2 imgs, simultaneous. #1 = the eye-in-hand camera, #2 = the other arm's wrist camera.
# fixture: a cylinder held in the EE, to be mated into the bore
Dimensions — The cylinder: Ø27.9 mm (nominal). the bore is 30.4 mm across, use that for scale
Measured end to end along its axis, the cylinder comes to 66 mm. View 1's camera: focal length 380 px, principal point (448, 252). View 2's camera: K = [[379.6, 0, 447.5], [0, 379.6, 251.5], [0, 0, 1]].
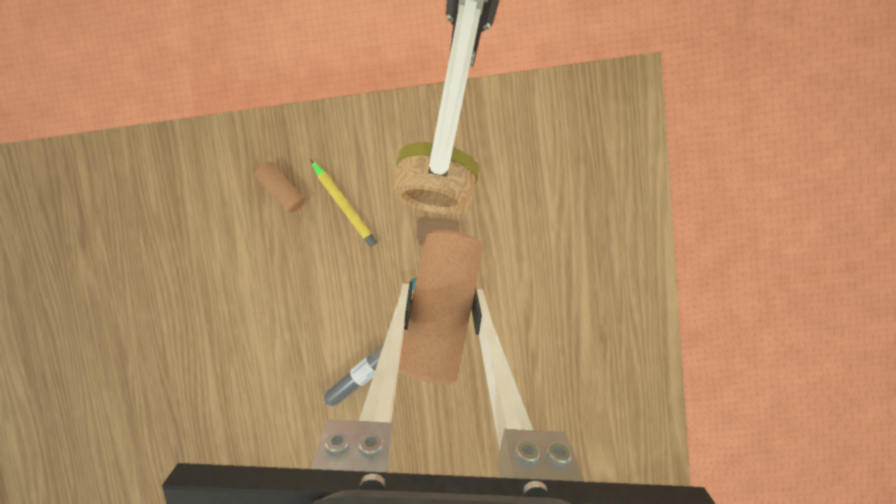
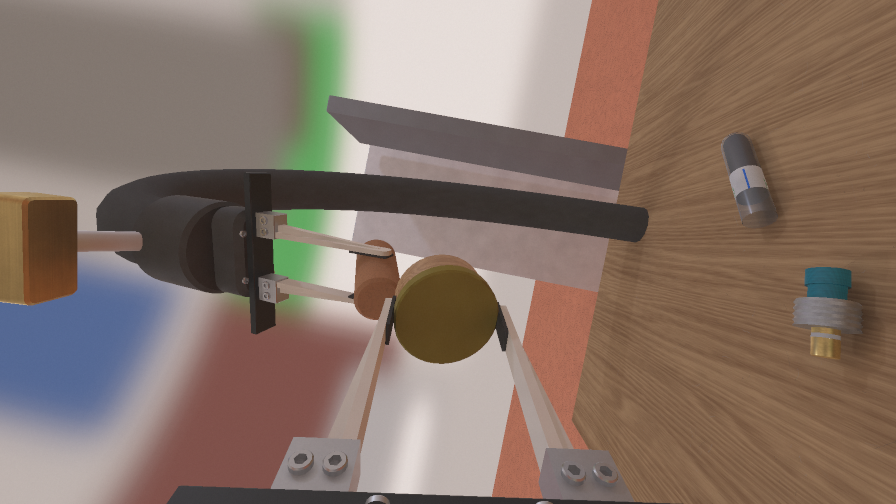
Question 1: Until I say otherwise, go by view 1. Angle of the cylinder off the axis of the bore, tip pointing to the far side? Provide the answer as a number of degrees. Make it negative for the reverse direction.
+1

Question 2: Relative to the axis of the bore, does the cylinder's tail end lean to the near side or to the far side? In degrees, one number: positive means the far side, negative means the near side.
-1

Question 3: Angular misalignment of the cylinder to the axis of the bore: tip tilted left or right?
right

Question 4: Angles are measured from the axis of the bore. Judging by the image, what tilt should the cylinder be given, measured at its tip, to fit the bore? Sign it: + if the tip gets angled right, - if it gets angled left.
-2°

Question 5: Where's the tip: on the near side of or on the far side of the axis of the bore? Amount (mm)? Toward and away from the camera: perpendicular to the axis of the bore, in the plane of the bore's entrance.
29.6 mm to the near side

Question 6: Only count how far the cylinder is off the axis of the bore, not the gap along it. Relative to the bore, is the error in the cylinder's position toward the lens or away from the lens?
Toward the lens
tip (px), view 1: (455, 238)
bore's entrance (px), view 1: (431, 200)
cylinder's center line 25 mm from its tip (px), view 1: (444, 288)
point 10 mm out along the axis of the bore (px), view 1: (428, 217)
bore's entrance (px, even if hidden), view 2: (439, 296)
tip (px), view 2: (378, 300)
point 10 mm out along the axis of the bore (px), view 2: (436, 287)
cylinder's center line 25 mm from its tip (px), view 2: (377, 281)
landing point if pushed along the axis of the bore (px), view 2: (379, 323)
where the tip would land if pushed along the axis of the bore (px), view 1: (464, 188)

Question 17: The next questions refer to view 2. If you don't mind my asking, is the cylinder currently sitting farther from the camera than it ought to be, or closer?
farther

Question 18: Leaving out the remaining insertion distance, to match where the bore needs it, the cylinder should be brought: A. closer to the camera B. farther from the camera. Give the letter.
A
